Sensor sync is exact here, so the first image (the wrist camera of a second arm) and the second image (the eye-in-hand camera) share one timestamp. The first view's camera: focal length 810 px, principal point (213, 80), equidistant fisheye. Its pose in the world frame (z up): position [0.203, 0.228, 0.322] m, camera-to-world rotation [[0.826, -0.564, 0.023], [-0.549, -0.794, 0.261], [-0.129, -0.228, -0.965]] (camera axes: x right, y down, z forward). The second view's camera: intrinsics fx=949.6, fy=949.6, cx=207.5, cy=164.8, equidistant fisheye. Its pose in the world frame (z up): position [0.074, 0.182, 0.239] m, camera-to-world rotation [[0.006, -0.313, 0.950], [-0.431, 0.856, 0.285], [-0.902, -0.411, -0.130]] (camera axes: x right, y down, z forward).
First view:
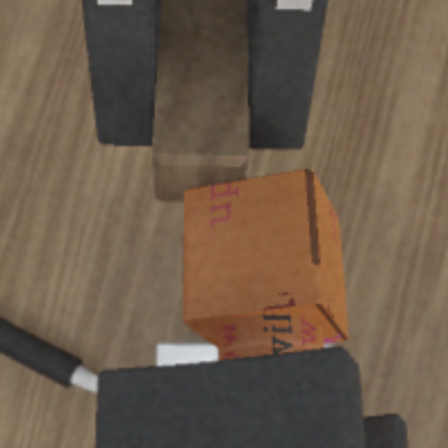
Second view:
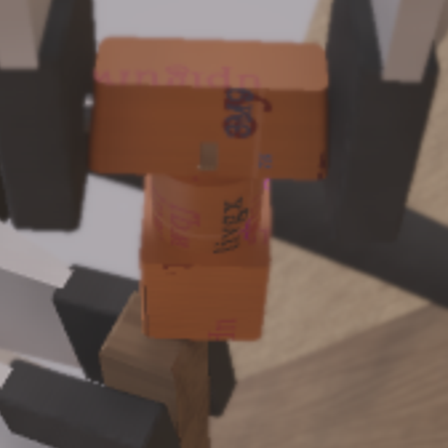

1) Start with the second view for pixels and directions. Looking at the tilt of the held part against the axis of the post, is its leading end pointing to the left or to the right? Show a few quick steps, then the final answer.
Leading end at (203, 292)
30 mm back along its center line: (208, 151)
If it were straight, that would be at (200, 153)
The difference has a component of 8.6 px to the right
At about 7.94 px/mm, that's 8.6 / 7.94 = 1.1 mm
Its back end leans asin(1.1 / 30) = 2° that way, so its leading end points to the left
Final answer: Left
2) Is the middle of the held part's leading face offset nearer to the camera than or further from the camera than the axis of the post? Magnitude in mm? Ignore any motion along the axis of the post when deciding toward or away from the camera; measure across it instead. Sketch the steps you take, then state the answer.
The second view: leading end at (203, 292), post at (153, 330)
The first view: leading end at (264, 205), post at (199, 185)
Let g be the gap along the axis, d the offset away from the second view's camera, and s the offset to the right in the second view
s ≈ 7.8 mm
In the second view it looks 4.9 mm out along the axis: 0.55 g + 0.83 d - 0.04 s = 4.9
In the first view it looks 2.6 mm out along the axis: 0.88 g - 0.21 d + 0.43 s = 2.6
Solving: g = 0.6 mm, d = 5.9 mm
Final answer: 5.9 mm further
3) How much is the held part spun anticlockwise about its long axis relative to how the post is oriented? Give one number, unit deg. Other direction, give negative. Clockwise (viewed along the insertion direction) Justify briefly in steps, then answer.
Across its leading end, its midline runs from (145, 290) to (261, 294)
Matched to the post, that would run from (151, 274) to (257, 311)
So it's rolled about 21° anticlockwise
Final answer: 21
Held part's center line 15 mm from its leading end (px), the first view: (269, 311)
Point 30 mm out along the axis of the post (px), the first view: (194, 413)
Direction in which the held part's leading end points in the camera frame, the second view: [-0.02, 0.69, 0.72]
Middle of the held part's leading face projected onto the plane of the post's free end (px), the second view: (203, 294)
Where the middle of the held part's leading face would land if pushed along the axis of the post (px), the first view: (264, 202)
